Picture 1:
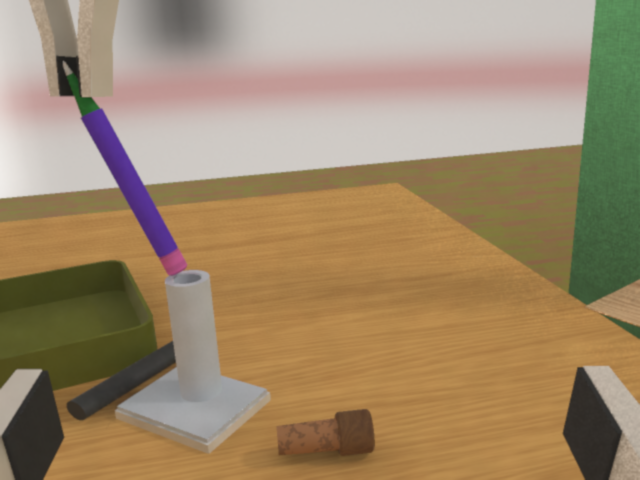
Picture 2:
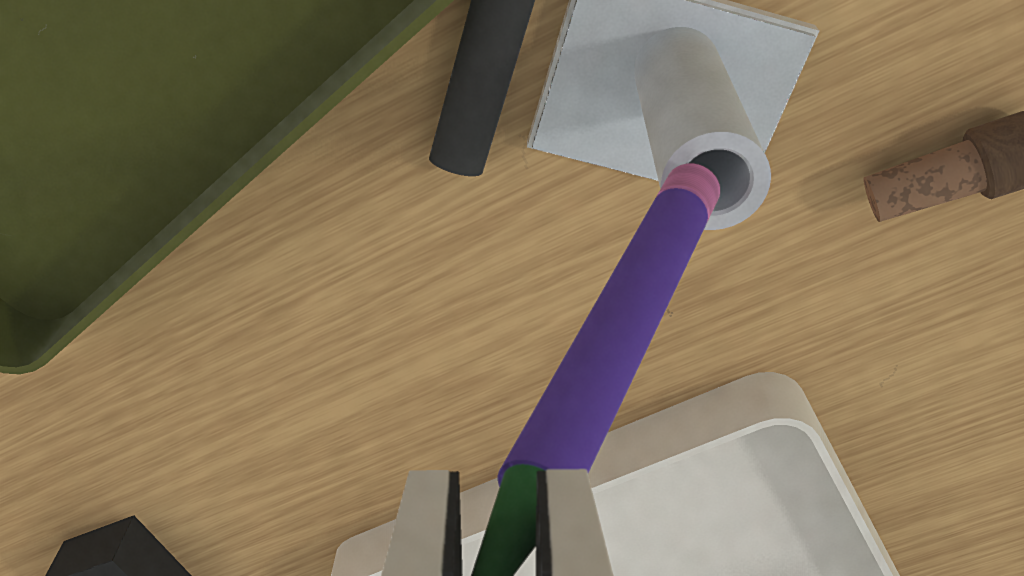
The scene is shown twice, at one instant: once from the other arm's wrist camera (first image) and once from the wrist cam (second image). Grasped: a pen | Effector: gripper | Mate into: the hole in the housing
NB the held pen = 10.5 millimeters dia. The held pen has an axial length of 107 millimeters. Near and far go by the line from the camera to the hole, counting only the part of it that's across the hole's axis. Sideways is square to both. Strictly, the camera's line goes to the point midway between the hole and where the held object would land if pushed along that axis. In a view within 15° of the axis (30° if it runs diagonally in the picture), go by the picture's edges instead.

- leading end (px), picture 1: [178, 271]
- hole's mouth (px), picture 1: [187, 278]
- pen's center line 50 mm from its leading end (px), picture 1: [127, 178]
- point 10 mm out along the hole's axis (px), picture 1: [184, 258]
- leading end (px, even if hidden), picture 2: [694, 185]
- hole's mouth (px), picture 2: [715, 182]
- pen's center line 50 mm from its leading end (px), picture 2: [612, 341]
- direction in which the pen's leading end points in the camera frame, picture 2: [0.39, -0.55, 0.74]
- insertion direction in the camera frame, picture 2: [0.02, -0.54, 0.84]
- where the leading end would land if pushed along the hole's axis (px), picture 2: [692, 178]
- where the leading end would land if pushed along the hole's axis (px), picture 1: [179, 276]

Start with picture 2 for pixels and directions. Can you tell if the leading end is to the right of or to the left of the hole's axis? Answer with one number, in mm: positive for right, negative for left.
-4.0

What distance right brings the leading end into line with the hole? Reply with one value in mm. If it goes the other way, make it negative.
+4.0

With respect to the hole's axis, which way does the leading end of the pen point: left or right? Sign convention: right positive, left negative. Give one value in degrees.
+21

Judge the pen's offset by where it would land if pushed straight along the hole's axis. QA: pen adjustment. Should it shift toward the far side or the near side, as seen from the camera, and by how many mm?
Far side, 2.4 mm

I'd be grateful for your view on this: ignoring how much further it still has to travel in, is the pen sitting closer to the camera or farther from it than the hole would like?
closer

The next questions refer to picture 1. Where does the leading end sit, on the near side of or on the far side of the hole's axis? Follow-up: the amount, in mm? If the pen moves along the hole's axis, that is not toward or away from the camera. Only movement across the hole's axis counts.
far side, 3.0 mm

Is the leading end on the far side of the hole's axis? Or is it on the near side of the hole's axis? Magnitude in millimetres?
far side, 3.0 mm
